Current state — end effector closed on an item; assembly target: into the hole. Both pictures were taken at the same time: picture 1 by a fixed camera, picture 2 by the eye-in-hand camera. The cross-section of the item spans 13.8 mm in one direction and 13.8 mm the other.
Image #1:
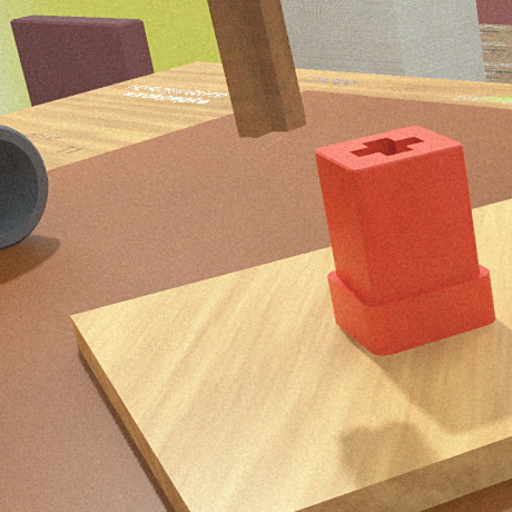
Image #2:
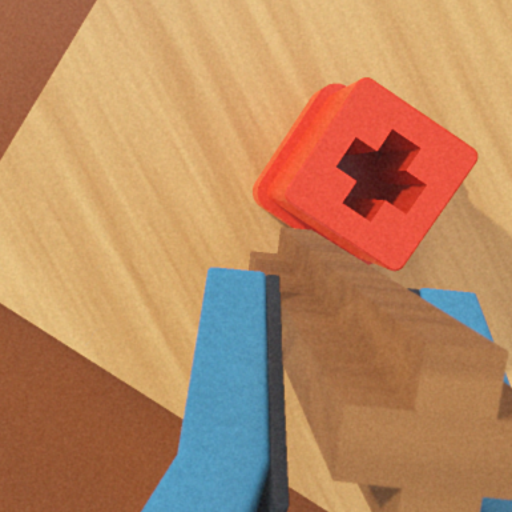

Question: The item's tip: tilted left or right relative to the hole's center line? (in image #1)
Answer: right
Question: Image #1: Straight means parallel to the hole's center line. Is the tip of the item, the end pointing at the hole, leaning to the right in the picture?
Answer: Yes
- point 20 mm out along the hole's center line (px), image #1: [372, 50]
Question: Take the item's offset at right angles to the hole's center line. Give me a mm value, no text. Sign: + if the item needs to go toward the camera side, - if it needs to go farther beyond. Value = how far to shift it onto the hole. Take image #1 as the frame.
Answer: -1.7
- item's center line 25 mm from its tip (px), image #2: [311, 294]
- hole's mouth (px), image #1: [387, 146]
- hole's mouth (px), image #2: [381, 175]
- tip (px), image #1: [273, 127]
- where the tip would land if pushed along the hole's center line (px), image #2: [284, 266]
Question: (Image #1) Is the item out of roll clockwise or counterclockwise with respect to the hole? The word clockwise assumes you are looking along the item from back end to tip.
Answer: counterclockwise
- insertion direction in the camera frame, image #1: [0.11, 0.92, 0.37]
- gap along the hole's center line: 7.9 mm
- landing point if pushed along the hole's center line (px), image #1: [280, 165]
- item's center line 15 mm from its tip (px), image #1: [256, 53]
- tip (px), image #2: [290, 270]
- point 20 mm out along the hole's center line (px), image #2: [413, 175]
